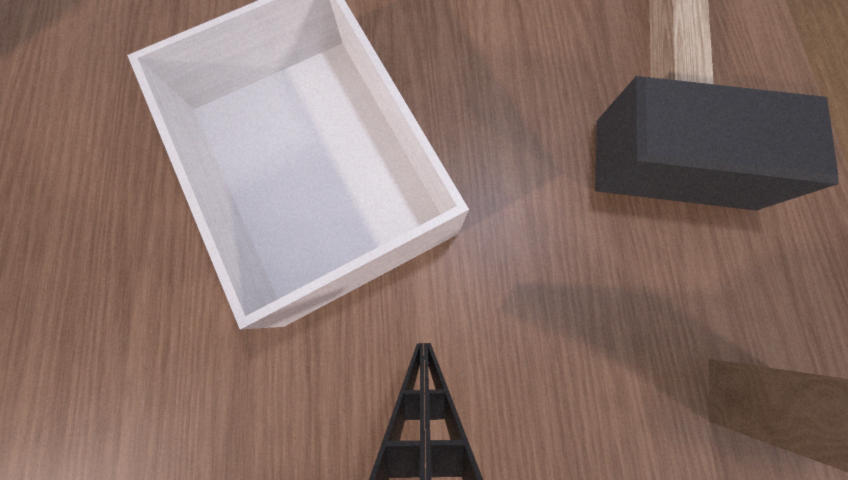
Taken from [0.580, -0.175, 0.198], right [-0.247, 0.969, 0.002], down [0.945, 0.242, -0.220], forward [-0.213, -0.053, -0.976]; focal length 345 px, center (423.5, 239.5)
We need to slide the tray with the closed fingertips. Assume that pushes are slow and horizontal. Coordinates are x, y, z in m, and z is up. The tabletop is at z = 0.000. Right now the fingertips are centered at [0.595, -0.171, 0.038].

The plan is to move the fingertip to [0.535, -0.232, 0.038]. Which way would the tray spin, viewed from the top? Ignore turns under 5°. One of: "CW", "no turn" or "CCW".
no turn
